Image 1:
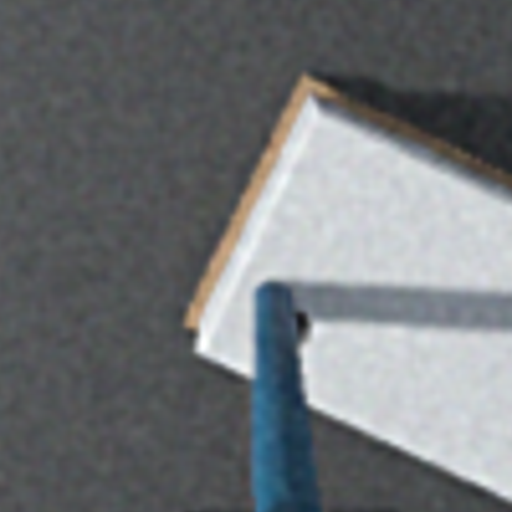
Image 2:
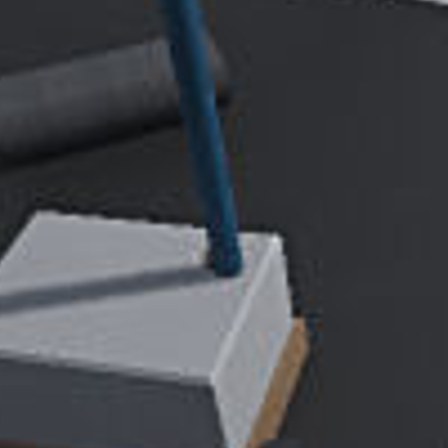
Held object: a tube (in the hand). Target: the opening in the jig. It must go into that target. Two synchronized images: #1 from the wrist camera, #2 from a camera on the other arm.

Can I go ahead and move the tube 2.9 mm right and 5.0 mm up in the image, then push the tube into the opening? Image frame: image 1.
Not yet. That move goes the wrong way. Move the tube 2.9 mm right and 5.0 mm down in the image. Then push it straight in.
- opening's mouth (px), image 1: (291, 330)
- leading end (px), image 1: (272, 299)
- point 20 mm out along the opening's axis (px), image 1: (294, 360)
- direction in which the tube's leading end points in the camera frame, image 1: [0.00, -0.11, 0.99]
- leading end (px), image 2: (229, 269)
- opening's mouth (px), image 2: (212, 256)
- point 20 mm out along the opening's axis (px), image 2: (196, 177)
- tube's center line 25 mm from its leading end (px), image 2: (209, 168)
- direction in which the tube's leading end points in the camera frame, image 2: [0.07, 0.77, 0.63]
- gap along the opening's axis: 0.1 mm
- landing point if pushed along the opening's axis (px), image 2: (229, 269)
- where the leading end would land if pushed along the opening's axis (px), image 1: (272, 298)
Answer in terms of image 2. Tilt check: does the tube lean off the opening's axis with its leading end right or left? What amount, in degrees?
0 deg
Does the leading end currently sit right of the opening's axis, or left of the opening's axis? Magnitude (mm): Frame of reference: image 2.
2.8 mm right
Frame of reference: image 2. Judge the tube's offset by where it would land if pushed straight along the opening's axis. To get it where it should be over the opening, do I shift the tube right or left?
left
